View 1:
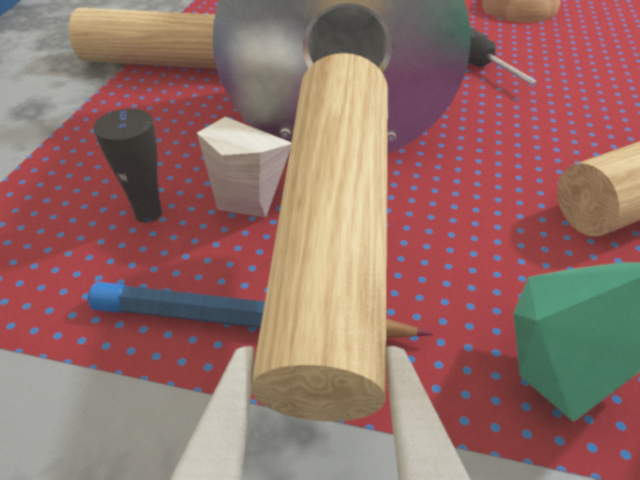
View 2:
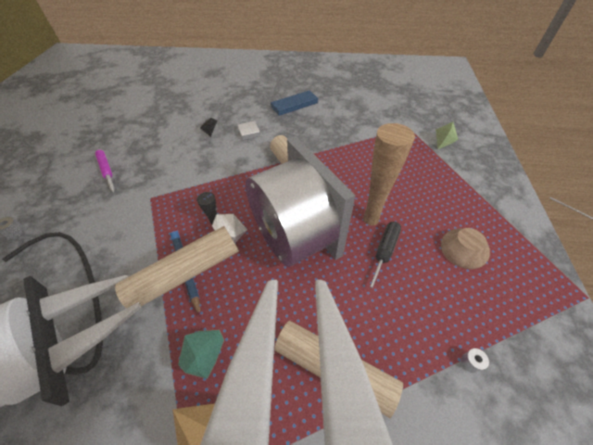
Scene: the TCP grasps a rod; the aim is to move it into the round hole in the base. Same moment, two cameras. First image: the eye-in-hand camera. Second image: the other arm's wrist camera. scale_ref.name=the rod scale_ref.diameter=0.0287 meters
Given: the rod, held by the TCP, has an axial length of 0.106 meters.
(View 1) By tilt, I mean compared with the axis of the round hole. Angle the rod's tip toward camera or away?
away
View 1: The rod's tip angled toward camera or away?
toward
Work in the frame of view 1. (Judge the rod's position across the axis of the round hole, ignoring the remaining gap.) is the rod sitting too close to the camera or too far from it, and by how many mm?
too close to the camera, 3.4 mm
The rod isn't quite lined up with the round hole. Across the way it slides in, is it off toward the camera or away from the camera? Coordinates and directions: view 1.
toward
